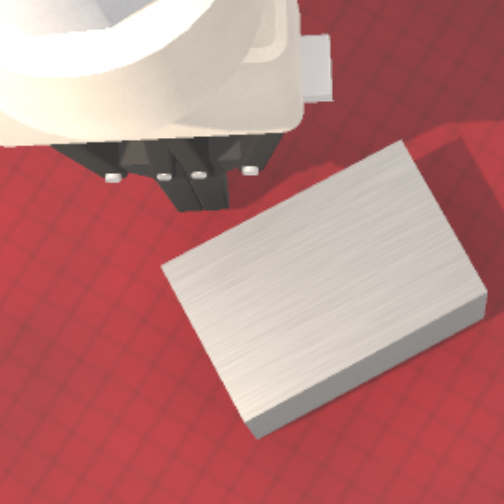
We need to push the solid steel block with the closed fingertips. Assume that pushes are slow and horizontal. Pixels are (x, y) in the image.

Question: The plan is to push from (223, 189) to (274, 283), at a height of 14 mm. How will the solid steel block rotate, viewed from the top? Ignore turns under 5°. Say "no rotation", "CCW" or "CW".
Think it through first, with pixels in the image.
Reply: In the image, it goes mostly down.
The center of mass is at (327, 292).
The push's line passes left of the center of mass.
Pushing down, left of the center of mass, turns it counterclockwise.
Answer: CCW
